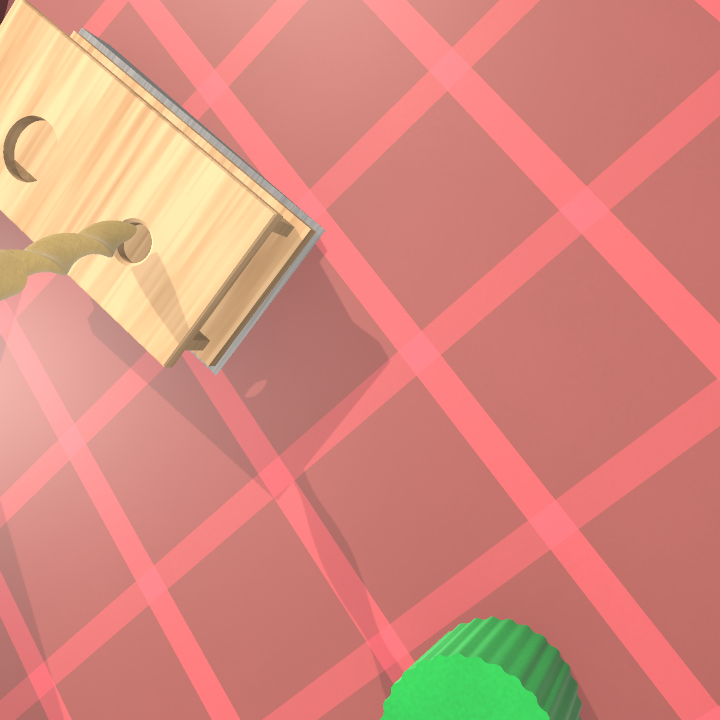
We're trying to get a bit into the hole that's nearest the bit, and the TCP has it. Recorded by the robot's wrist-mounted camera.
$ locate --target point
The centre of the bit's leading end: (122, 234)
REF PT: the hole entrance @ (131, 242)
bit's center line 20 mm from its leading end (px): (76, 249)
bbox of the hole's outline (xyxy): [114, 221, 149, 262]
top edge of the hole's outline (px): (136, 222)
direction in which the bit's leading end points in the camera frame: [0.11, -0.30, 0.95]
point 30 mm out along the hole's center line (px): (30, 217)
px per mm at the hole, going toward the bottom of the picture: 4.6
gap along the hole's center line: 3 mm
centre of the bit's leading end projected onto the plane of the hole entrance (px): (131, 236)

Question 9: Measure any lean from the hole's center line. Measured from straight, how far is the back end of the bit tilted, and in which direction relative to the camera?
14°, toward the camera

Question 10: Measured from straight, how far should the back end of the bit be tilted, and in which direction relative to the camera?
14°, away from the camera

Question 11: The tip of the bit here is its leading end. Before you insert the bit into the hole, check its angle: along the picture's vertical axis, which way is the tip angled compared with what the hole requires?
Up

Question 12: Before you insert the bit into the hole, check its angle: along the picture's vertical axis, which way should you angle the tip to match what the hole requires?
Down
